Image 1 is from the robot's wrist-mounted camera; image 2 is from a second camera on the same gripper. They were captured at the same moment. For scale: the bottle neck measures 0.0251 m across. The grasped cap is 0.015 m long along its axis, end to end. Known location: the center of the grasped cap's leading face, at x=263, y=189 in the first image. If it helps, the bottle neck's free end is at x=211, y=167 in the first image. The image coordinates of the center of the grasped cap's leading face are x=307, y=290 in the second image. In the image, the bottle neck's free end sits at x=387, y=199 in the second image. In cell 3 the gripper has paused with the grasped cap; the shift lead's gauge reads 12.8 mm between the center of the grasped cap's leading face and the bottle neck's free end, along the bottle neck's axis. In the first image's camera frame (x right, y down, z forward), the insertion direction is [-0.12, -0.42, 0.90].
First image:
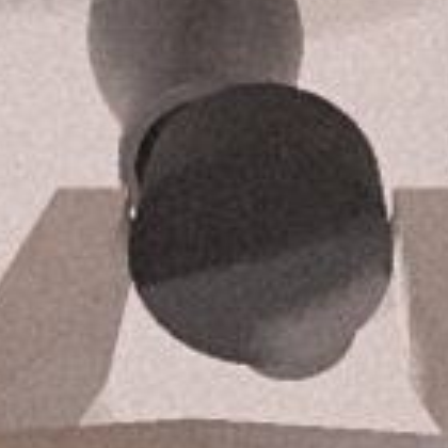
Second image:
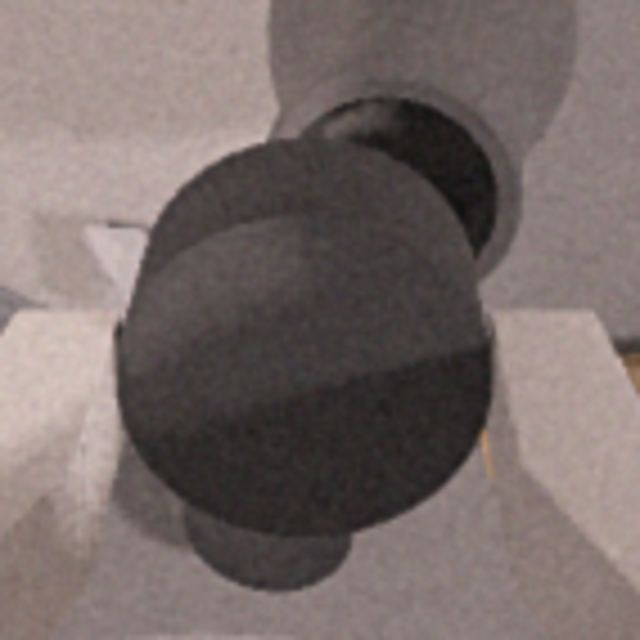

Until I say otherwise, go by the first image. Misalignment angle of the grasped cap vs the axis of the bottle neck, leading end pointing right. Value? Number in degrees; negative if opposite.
7
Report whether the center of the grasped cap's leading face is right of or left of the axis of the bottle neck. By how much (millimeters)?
Right, 6.0 mm
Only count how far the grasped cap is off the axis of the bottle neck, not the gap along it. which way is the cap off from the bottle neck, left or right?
right
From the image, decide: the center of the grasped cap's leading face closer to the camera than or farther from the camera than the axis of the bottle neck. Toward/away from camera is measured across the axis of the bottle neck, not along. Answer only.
Closer
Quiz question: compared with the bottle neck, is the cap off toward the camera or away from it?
Toward it
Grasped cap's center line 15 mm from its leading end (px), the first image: x=260, y=257
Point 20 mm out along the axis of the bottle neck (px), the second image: x=365, y=303
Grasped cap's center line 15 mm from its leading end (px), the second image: x=304, y=383
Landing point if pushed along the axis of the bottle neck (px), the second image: x=326, y=226
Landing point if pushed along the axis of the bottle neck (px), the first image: x=253, y=143
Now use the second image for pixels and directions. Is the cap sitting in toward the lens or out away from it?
out
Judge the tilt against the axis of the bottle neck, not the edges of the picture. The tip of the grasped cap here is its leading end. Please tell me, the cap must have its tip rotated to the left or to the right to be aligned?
To the right.
